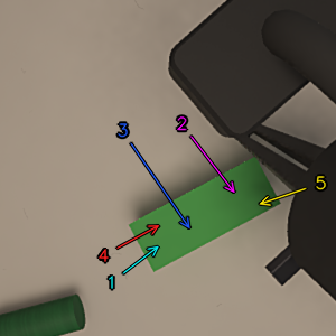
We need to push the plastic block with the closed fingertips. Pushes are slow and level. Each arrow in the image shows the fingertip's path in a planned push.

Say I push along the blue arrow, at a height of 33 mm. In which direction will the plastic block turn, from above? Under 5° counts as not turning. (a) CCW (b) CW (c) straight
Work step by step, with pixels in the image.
The push goes from [131, 143] to [189, 227].
In the image, it goes mostly down.
The center of mass is at [203, 212].
The push's line passes left of the center of mass.
Pushing down, left of the center of mass, turns it counterclockwise.
Answer: a
